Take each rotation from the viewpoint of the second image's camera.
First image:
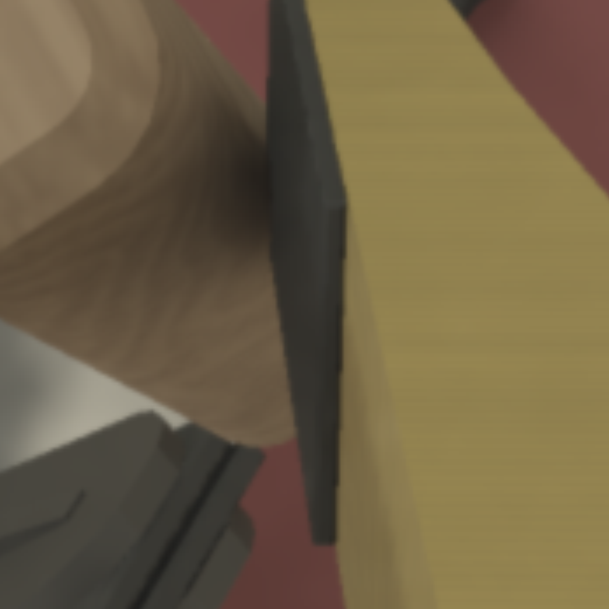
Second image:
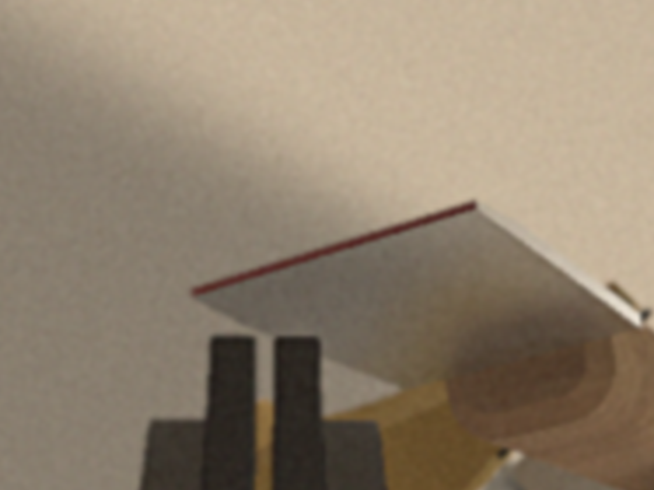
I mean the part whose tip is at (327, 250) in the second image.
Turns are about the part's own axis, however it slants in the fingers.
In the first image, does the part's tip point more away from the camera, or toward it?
away

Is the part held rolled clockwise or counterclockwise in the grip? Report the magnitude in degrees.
clockwise, 30°

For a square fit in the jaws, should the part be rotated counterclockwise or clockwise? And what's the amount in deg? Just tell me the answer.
counterclockwise, 30°
